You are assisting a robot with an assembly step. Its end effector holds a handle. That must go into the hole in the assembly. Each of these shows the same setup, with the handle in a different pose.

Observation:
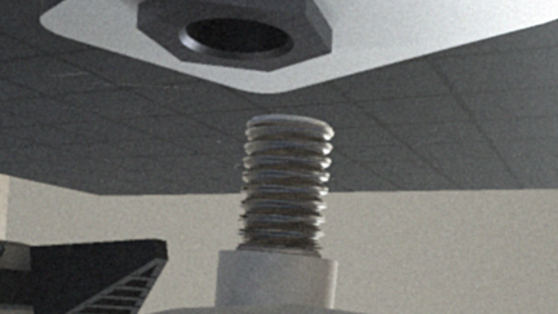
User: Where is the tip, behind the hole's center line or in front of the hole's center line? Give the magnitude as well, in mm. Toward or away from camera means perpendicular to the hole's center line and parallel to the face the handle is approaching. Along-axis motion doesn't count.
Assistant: 7 mm behind
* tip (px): (290, 125)
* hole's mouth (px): (237, 41)

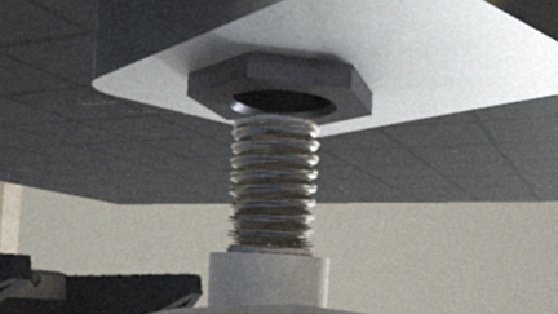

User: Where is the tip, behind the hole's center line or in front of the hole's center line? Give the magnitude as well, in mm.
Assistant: 2 mm behind
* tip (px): (276, 124)
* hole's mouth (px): (281, 105)

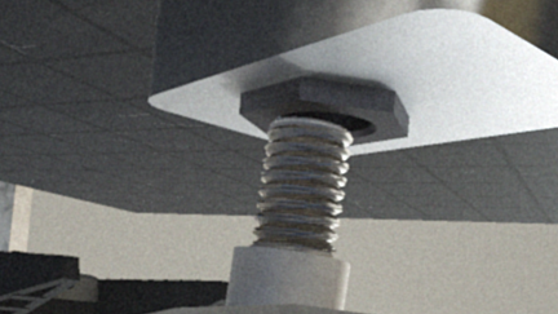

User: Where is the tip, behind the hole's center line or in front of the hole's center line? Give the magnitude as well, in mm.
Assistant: 4 mm in front
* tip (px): (310, 130)
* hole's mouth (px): (325, 126)

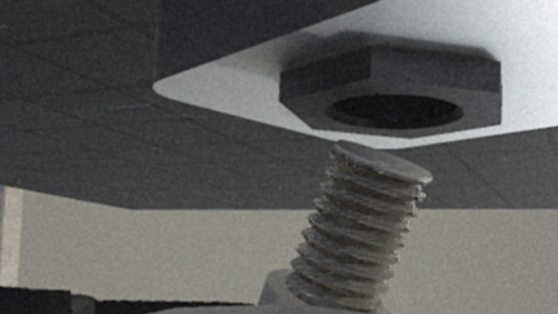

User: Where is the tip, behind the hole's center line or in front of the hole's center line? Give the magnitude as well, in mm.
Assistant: 5 mm behind
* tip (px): (384, 156)
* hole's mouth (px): (393, 113)

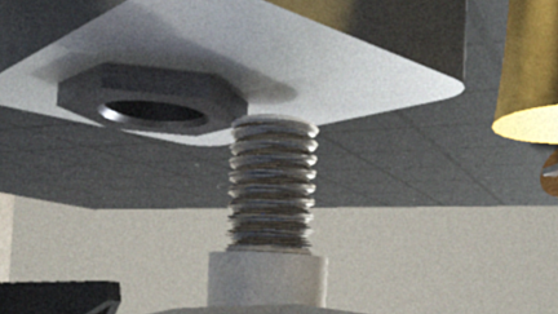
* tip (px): (274, 124)
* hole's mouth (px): (154, 115)

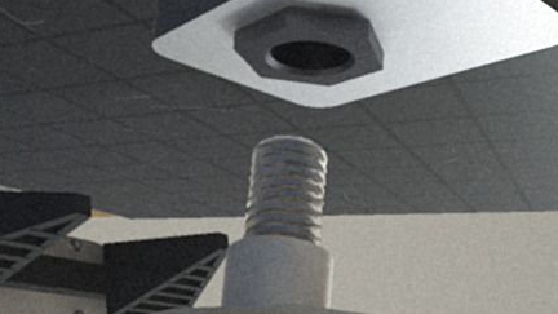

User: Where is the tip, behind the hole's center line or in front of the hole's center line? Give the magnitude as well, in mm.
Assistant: 1 mm in front
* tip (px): (290, 154)
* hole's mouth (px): (309, 59)

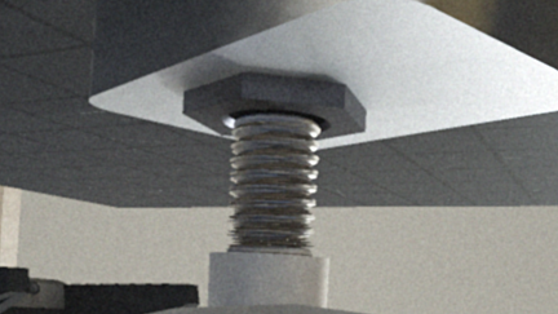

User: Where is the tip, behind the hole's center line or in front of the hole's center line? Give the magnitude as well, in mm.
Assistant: 0 mm
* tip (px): (276, 124)
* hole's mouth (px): (276, 123)
